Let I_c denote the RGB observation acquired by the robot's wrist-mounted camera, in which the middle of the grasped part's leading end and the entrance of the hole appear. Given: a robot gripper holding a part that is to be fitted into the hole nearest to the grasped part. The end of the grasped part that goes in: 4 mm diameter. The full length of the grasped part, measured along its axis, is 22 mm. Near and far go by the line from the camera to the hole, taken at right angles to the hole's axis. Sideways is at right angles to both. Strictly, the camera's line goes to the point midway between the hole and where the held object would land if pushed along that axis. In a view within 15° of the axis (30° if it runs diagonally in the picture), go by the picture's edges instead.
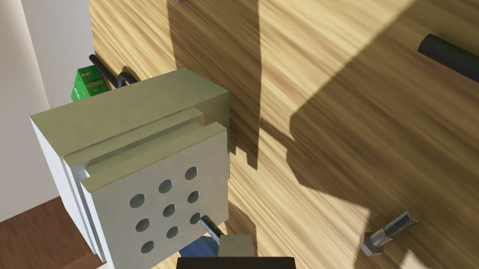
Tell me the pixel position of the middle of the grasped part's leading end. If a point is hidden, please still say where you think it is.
(203, 218)
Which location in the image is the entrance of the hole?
(195, 218)
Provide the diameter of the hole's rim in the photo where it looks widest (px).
14
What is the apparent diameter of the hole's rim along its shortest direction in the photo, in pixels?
8
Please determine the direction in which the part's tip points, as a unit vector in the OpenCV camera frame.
[-0.64, -0.55, 0.54]
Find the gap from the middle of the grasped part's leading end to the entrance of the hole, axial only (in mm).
2
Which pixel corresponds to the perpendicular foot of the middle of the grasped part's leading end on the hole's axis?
(198, 221)
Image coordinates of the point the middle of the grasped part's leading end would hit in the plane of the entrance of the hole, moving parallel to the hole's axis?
(200, 215)
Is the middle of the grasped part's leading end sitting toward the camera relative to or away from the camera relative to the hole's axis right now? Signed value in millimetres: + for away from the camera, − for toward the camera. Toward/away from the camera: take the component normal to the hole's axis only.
1
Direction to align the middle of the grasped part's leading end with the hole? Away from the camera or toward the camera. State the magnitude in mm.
1 mm toward
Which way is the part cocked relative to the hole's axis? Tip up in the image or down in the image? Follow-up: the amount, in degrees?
4 deg up
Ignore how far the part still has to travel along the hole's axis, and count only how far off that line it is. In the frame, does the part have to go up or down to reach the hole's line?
It has to go down in the frame.
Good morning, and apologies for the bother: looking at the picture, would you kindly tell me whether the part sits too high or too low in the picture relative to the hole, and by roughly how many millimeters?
Too high, by 2 mm
